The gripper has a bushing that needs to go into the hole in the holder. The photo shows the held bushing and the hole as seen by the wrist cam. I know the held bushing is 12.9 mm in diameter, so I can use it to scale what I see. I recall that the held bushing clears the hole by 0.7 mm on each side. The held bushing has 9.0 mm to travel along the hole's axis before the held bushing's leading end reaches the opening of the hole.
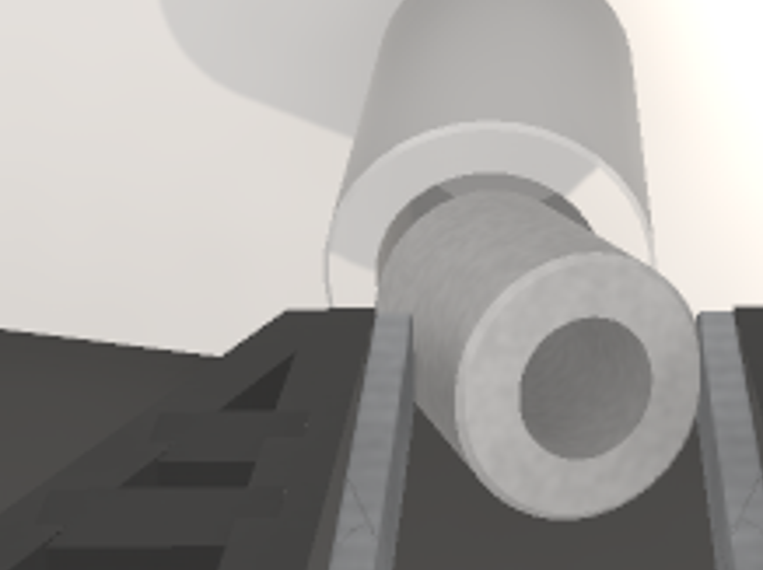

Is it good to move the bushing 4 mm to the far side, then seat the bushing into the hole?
No. Tilt the bushing's tail end 19.2° left and 17.1° to the far side, pivoting on its leading end. Then make that move, and slide it straight in.

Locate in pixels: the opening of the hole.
(490, 275)

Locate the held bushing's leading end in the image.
(485, 302)

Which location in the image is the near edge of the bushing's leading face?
(483, 190)

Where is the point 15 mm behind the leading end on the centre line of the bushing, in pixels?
(581, 384)

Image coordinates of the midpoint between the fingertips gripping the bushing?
(555, 352)

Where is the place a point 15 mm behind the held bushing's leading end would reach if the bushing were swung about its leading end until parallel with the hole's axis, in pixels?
(472, 470)

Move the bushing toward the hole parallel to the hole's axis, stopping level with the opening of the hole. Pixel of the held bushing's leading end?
(491, 225)
